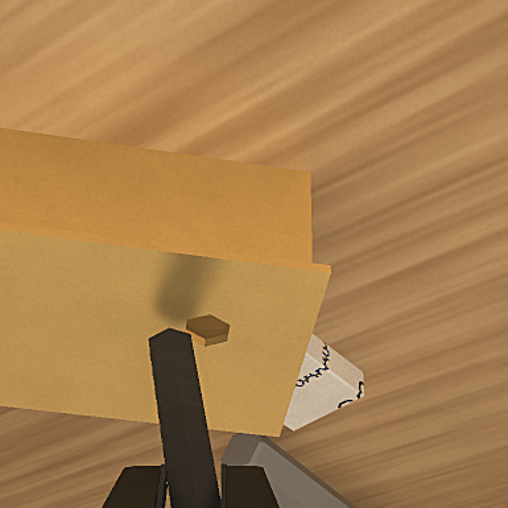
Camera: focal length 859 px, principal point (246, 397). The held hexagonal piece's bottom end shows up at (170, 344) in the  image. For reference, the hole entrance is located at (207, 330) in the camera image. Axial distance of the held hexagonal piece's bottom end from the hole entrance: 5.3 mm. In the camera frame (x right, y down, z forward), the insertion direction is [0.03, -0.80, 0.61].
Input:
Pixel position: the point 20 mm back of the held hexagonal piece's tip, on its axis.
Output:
(181, 414)
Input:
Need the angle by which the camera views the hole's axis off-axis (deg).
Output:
48
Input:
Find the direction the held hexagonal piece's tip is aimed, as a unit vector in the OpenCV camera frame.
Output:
[-0.17, -0.76, 0.62]
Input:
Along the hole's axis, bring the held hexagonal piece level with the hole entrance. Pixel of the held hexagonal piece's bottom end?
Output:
(172, 326)
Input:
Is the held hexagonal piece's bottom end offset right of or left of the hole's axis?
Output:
left
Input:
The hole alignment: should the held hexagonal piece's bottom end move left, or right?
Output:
right
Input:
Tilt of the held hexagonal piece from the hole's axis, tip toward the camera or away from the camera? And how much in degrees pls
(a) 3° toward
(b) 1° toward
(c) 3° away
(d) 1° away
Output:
c
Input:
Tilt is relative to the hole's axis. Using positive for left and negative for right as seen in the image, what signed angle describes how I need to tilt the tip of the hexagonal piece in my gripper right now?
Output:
-11°
